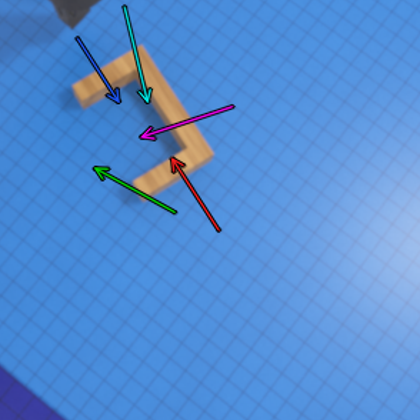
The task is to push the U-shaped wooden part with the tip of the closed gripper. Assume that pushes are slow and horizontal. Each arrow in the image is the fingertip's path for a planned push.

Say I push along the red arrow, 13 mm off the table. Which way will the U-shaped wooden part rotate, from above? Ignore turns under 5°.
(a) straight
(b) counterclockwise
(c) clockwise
a
